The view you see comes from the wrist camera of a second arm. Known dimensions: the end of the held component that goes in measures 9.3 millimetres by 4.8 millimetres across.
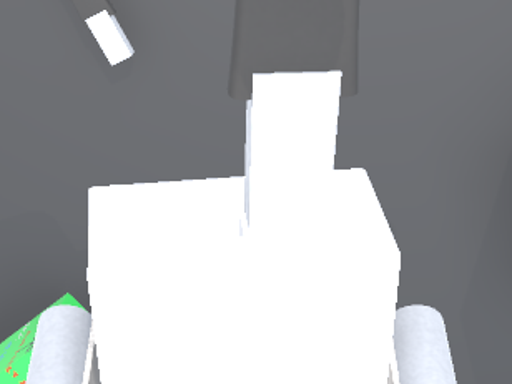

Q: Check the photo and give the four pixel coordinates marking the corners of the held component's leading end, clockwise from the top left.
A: [245, 212], [319, 209], [325, 230], [250, 233]
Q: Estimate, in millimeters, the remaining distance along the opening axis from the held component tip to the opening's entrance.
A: 8 mm
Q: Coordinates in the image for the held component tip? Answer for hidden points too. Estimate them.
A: [285, 221]
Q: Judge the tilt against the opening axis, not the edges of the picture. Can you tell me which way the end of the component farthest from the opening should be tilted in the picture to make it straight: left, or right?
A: Left
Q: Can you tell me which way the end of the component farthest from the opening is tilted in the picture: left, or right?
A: Right
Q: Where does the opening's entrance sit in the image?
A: [201, 226]
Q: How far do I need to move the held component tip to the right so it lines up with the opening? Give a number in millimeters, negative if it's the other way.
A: -10
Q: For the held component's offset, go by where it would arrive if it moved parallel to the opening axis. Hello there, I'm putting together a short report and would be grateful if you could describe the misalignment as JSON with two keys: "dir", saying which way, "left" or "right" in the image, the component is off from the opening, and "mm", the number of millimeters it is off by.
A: {"dir": "right", "mm": 10}
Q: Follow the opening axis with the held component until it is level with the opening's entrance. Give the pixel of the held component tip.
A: [284, 278]
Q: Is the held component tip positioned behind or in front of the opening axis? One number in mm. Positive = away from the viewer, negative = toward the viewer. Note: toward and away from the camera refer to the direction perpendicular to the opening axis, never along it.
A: -12
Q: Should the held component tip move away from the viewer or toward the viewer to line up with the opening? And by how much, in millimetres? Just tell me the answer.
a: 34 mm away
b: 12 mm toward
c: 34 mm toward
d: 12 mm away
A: d
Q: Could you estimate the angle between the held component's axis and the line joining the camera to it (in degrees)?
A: 57 degrees
